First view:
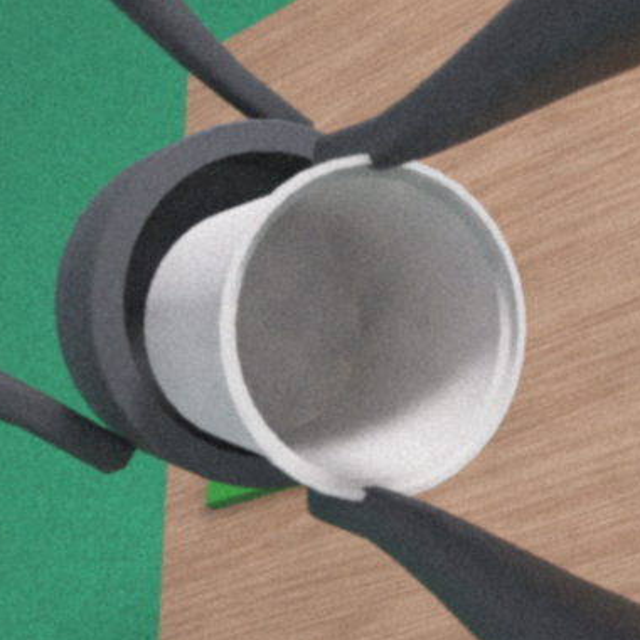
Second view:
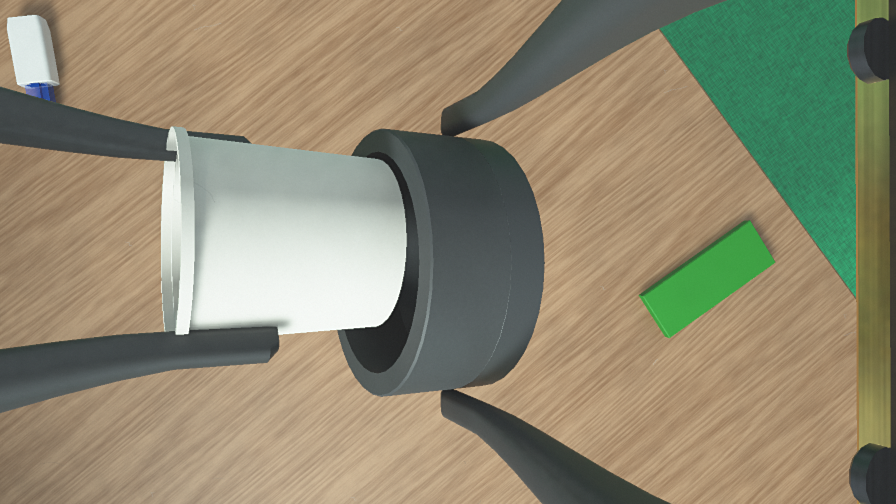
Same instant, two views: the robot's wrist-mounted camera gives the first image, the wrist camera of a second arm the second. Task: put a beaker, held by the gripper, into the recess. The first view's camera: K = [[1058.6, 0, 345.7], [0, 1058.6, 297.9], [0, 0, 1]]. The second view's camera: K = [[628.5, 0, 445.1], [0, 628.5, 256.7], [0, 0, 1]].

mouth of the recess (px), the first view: x=274, y=303
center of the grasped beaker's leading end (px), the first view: x=259, y=325
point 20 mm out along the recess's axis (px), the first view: x=328, y=301
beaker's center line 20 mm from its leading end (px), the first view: x=311, y=326
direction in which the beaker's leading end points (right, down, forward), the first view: [-0.45, 0.02, 0.90]
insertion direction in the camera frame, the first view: [-0.45, 0.02, 0.89]
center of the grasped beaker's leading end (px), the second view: x=371, y=242
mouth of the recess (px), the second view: x=371, y=262
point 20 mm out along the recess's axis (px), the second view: x=281, y=262
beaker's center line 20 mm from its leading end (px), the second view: x=281, y=241
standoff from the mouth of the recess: 0.2 mm
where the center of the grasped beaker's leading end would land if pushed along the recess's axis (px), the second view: x=372, y=242
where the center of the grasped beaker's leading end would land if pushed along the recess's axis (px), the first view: x=258, y=325
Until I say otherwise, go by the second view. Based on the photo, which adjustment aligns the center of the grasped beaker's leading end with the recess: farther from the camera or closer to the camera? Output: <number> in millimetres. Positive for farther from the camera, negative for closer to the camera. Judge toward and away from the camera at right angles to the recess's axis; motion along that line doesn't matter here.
0.4
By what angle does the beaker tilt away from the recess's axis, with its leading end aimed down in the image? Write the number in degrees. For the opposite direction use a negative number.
0
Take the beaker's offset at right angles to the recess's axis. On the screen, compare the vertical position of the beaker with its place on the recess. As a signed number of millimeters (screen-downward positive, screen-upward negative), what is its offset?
-4.4 mm
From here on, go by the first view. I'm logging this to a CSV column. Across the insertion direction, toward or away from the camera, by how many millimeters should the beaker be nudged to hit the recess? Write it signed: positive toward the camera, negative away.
-2.7
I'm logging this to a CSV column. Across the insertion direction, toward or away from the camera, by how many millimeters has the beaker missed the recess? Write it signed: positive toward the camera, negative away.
2.7
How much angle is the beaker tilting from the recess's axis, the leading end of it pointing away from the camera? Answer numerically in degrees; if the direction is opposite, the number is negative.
0
